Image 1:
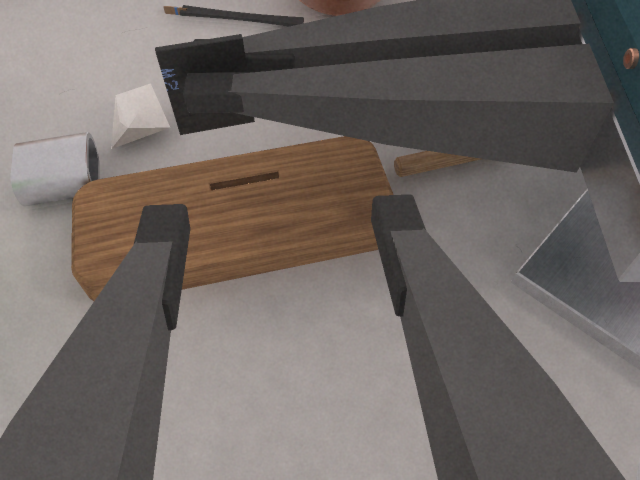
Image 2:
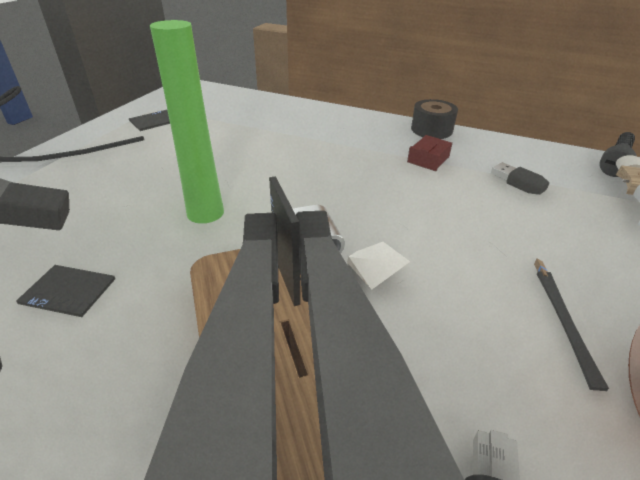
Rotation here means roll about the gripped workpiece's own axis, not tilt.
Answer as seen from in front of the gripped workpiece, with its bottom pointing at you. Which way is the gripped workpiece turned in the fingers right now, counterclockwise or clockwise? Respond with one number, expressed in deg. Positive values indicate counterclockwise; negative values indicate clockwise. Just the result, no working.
-14

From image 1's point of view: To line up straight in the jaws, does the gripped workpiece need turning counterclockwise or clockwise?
clockwise
